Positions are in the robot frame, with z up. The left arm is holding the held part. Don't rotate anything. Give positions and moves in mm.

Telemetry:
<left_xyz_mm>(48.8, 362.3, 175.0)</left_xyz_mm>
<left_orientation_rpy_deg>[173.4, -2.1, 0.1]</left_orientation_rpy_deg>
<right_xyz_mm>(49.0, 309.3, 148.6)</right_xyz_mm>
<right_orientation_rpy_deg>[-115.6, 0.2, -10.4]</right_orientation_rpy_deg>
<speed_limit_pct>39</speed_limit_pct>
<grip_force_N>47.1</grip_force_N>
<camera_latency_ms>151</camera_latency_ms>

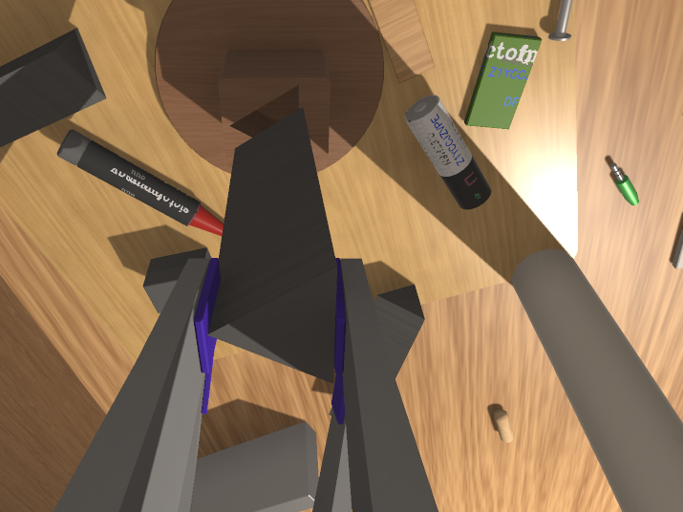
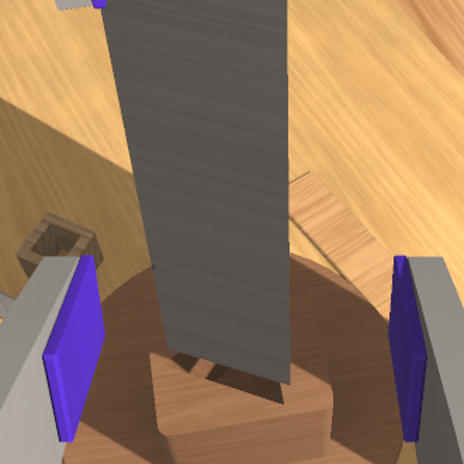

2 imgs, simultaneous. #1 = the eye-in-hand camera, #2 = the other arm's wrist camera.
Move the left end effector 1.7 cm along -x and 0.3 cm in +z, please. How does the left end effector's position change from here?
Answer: (-17.0, 0.0, 3.0)
